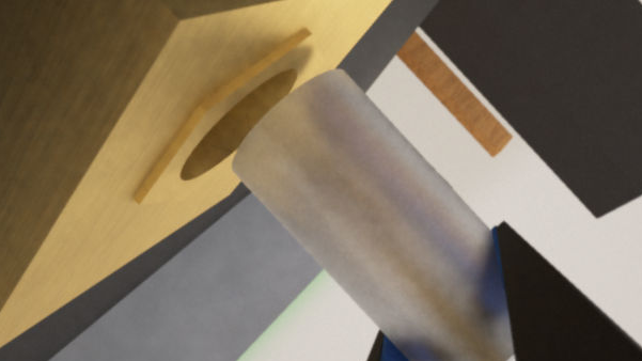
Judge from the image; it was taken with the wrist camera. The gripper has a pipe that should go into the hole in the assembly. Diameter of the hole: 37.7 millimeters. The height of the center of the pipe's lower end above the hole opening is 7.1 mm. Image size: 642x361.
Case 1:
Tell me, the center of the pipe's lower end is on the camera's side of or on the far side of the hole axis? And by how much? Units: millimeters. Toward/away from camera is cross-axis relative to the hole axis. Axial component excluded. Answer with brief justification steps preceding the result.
Tip at [291, 123], hole at [241, 125]
Gap along the axis ≈ 7.1 mm
Pushed straight in, it lands at [270, 102]
Its miss has a component of 3.4 px away from the camera
Scale that way ≈ 0.87 px/mm
Offset = 3.4 / 0.87 = 3.9 mm
So: Far side, 3.9 mm

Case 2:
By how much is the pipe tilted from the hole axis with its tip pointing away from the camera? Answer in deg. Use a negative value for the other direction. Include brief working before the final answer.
Tip at [291, 123]
50 mm back along its center line: [427, 270]
If it were straight, that would be at [430, 263]
The difference has a component of 3.9 px towards the camera
At about 0.66 px/mm, that's 3.9 / 0.66 = 5.9 mm
Its rear end leans asin(5.9 / 50) = 7° that way, so its tip points away from the camera
So: +7
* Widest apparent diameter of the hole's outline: 158 px
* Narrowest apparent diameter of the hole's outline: 34 px
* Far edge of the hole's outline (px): [253, 134]
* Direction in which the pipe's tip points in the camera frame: [-0.68, -0.73, -0.02]
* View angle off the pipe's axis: 74°
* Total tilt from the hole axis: 7°
